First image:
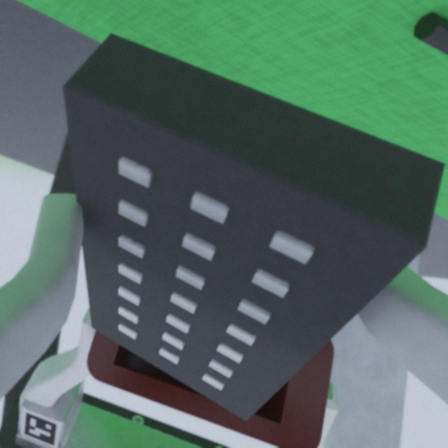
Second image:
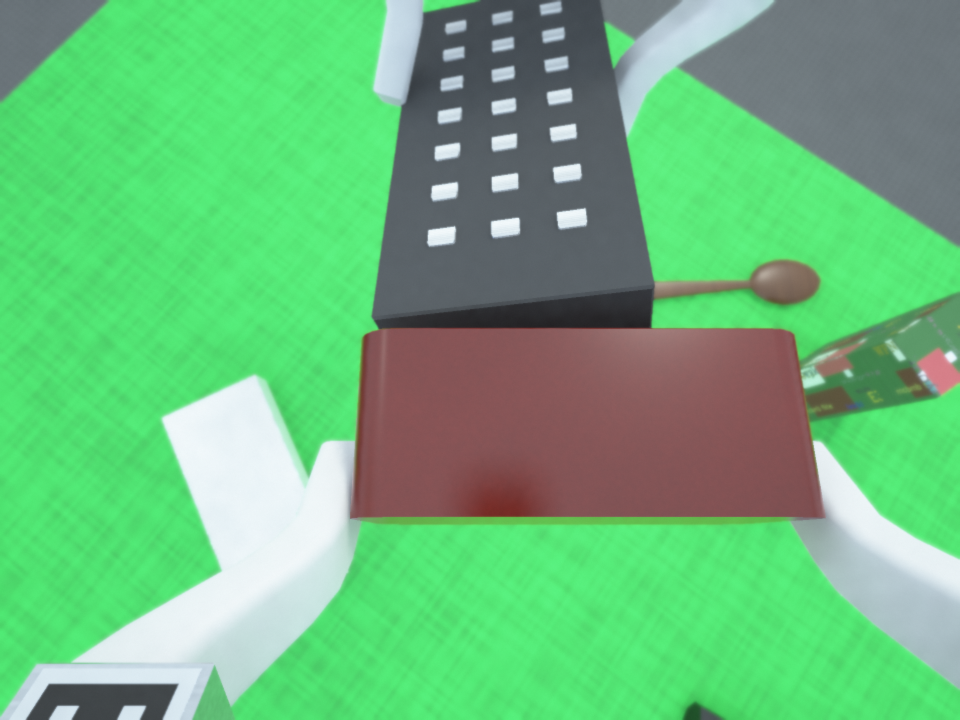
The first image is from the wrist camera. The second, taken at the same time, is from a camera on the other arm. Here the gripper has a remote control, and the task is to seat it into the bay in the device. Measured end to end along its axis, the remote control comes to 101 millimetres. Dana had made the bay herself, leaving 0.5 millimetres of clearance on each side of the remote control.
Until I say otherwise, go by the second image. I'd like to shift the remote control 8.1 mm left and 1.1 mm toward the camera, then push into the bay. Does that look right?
No. That move goes the wrong way. Swing the remote control's tail end 15 degrees toward the camera, pivoting on its tip. Roll it 11 degrees counterclockwise, as seen from its tail end. Move the remote control 8.1 mm right and 1.1 mm toward the camera. Then push it straight in.

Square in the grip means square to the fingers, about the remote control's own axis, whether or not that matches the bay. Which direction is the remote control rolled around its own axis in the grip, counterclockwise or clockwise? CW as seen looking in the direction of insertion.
Clockwise
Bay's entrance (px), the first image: (200, 367)
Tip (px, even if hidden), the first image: (175, 351)
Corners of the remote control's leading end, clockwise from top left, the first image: (114, 292), (261, 376), (245, 418), (93, 327)
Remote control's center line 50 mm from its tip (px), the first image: (196, 279)
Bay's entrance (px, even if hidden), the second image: (561, 353)
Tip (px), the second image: (512, 325)
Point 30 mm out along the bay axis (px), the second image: (554, 198)
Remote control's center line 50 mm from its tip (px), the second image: (509, 142)
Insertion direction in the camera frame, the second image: [0.00, 0.95, -0.30]
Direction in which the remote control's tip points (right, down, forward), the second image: [-0.01, 0.84, -0.54]
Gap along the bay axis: 5.7 mm
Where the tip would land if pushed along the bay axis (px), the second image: (513, 357)
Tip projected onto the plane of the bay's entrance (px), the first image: (175, 351)

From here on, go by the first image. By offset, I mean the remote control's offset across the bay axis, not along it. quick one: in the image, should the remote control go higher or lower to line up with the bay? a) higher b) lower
b

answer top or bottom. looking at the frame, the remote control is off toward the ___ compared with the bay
top
